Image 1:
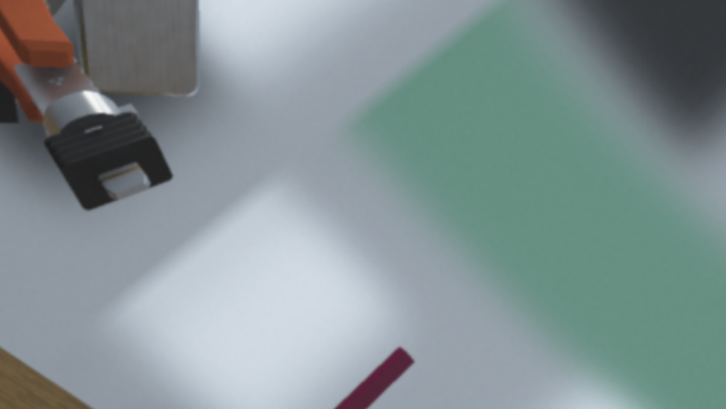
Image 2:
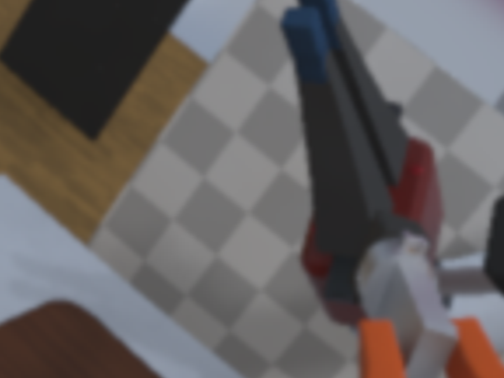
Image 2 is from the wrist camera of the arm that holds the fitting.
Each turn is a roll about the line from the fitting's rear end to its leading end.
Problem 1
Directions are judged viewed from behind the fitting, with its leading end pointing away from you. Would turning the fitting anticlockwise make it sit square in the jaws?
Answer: Yes

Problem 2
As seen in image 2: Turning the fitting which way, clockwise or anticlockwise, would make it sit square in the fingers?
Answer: Anticlockwise

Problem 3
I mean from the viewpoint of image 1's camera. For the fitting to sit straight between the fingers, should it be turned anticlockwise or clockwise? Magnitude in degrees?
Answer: 20° clockwise
